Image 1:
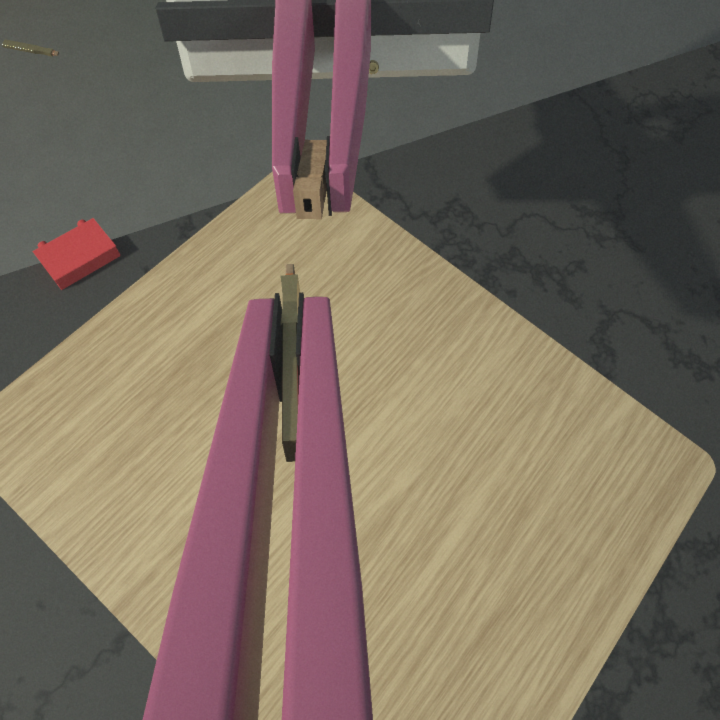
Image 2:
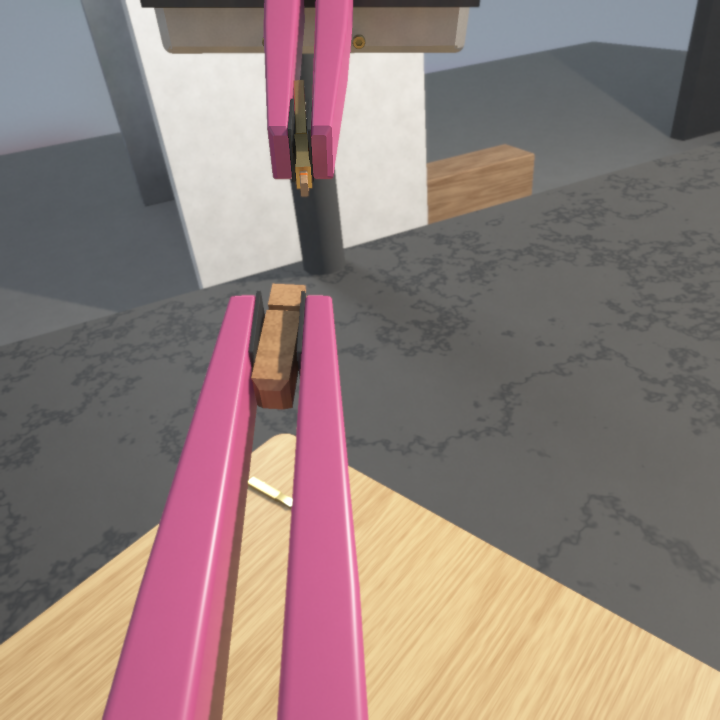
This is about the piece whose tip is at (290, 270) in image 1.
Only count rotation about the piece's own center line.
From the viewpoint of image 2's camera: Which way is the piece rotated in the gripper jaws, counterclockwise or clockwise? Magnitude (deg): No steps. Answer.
0°
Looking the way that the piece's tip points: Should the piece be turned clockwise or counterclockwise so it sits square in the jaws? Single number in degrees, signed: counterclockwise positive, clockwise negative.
0
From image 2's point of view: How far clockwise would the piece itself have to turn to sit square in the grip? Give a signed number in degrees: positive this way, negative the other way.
0
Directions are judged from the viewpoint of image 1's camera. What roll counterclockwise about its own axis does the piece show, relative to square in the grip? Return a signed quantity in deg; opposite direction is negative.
0
